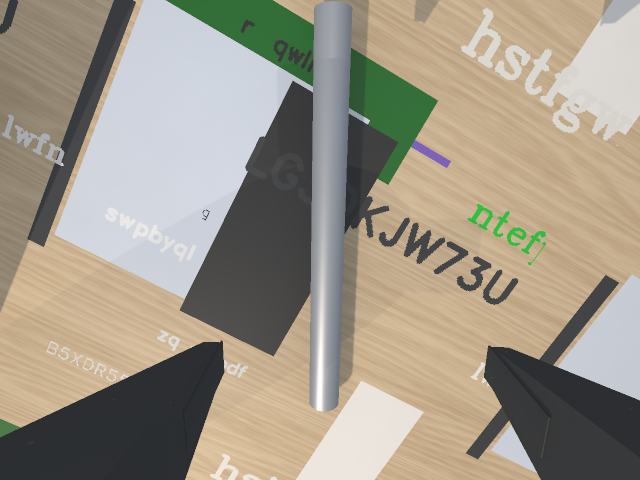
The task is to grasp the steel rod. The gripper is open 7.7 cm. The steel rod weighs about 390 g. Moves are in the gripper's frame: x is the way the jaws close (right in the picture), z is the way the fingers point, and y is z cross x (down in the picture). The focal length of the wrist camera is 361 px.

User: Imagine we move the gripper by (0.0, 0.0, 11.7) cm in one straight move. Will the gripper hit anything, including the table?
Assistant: Yes.

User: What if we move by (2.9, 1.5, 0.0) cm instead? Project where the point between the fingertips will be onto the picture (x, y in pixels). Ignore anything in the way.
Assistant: (448, 405)

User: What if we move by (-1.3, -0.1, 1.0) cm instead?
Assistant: (312, 337)

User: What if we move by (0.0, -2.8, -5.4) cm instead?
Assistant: (396, 395)

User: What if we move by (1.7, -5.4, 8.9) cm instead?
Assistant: (377, 162)

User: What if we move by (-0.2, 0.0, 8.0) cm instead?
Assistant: (336, 271)

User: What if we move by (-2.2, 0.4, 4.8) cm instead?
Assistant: (294, 304)
